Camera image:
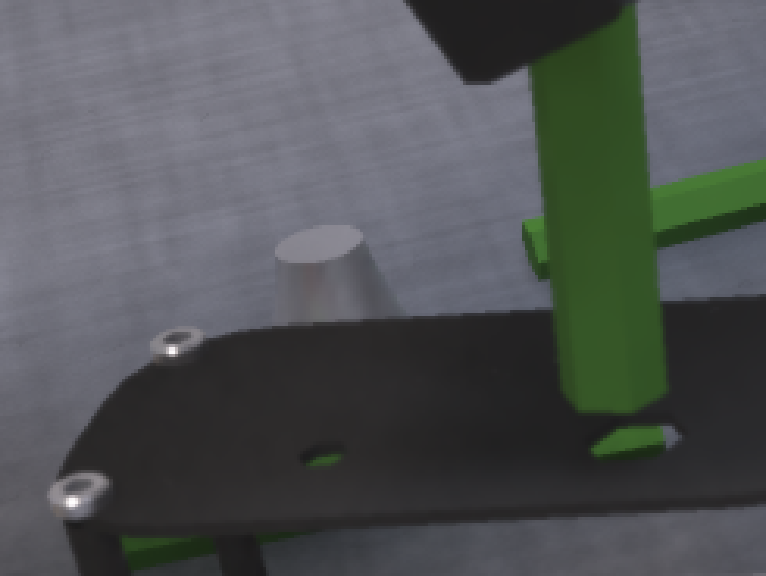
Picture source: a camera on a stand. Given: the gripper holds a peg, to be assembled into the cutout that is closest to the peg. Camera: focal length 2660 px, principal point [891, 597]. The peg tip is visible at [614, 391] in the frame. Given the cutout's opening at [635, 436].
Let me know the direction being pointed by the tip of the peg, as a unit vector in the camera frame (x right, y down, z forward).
[0.03, 0.86, 0.51]

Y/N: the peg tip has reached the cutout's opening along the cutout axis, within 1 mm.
No

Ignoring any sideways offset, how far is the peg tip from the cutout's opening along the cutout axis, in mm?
7.5 mm

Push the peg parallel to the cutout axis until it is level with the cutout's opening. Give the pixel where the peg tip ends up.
[626, 457]

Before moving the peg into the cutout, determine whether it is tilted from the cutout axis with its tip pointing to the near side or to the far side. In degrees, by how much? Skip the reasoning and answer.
1.3° to the near side

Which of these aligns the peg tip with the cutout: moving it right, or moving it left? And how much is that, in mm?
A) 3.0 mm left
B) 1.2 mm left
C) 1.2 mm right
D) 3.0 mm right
C

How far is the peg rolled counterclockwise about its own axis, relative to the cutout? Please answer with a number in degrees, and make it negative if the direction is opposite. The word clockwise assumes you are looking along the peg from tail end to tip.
-0.5

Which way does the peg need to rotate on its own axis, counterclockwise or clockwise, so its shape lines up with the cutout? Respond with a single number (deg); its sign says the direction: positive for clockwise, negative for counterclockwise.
-0.5

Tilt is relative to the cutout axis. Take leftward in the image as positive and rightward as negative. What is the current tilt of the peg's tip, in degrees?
5.0°

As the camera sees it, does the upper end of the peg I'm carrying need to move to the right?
No

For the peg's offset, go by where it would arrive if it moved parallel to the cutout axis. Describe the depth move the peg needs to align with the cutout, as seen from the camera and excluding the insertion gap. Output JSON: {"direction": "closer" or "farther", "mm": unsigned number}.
{"direction": "farther", "mm": 4.0}
